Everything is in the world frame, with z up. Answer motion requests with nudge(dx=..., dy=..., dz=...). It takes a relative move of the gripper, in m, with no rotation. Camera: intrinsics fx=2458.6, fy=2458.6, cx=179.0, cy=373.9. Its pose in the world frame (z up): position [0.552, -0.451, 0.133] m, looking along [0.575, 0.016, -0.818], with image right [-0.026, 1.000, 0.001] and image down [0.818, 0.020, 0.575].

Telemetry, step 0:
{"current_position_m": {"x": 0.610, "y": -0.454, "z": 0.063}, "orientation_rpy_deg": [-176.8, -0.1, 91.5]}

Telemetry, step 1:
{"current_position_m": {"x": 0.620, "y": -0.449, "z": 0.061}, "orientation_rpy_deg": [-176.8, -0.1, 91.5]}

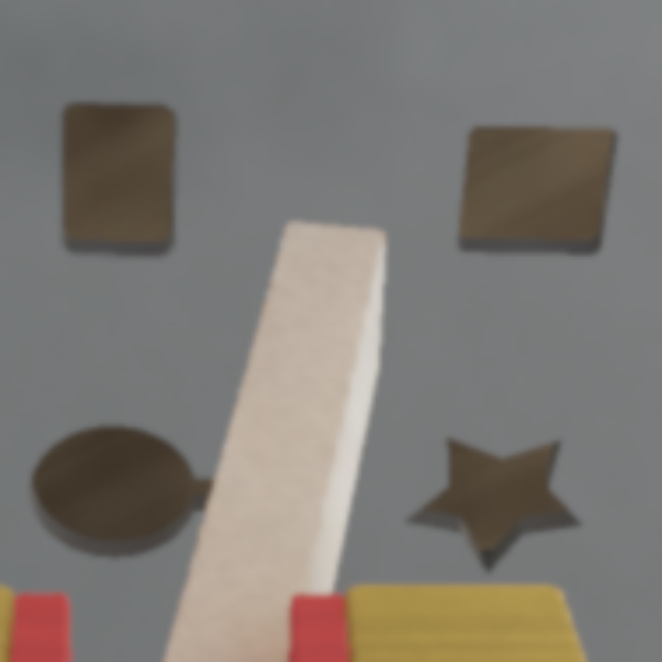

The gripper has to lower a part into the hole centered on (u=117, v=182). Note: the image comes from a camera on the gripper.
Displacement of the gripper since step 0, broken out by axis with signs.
{"x": 0.010, "y": 0.005, "z": -0.002}

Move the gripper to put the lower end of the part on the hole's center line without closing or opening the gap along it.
nudge(dx=0.001, dy=-0.011, dz=0.000)
